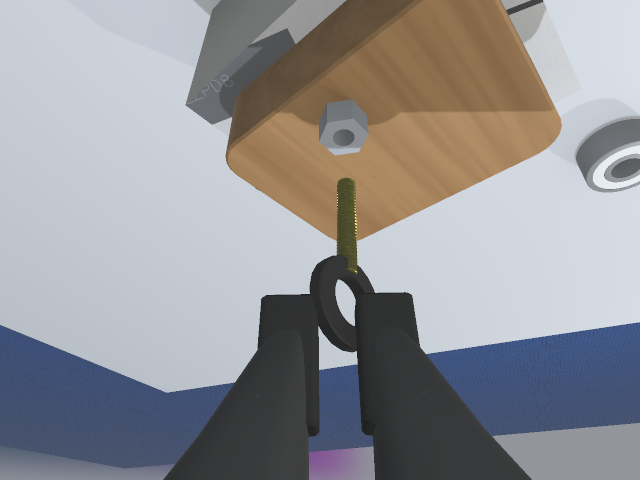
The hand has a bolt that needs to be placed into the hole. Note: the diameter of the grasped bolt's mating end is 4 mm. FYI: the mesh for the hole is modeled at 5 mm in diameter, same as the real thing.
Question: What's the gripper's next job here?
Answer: It's lined up and straight, so push it straight in.
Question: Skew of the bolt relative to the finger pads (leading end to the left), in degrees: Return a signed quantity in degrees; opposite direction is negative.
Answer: -2
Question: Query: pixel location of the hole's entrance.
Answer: (343, 137)
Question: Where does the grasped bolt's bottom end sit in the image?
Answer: (346, 183)
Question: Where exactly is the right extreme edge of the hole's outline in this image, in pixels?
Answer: (354, 137)
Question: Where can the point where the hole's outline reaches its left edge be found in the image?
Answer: (332, 138)
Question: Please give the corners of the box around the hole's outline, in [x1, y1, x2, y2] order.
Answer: [332, 129, 354, 146]
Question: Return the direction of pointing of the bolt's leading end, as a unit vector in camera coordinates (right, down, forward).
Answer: [0.02, -0.83, 0.55]
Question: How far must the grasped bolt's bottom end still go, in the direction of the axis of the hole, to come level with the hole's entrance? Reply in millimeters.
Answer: 14 mm
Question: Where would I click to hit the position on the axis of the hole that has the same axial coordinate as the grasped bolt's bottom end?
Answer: (345, 182)
